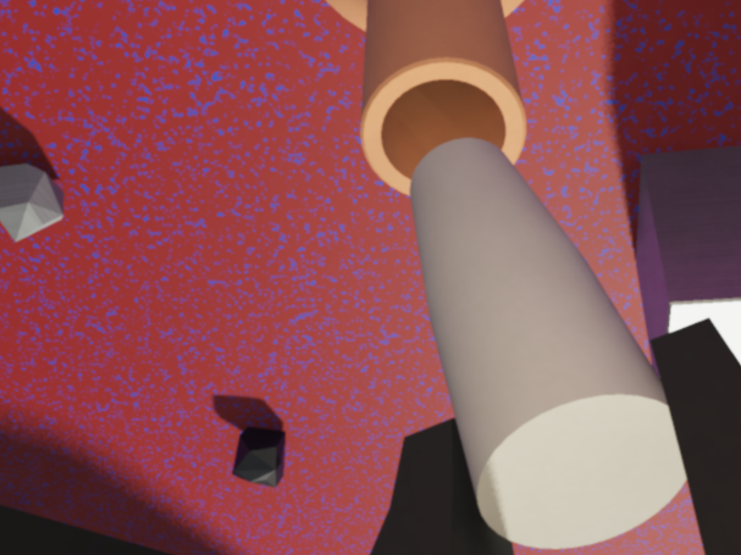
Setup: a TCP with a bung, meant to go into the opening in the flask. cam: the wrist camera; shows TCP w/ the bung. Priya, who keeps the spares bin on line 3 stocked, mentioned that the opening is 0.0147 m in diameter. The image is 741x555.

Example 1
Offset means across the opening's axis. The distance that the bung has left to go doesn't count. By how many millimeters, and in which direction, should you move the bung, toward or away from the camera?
3 mm away from the camera

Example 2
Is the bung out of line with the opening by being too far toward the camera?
Yes

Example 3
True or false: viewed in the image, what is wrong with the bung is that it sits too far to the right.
True

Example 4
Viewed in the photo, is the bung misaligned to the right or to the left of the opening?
Right

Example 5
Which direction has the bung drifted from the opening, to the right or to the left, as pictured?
It has drifted to the right.

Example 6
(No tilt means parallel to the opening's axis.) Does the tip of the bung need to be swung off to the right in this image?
Yes.

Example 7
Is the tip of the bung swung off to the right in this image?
No.

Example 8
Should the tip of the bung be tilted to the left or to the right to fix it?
The tip should be tilted to the right.

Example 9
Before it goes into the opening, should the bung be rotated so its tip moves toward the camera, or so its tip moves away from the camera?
It should be rotated so its tip moves toward the camera.
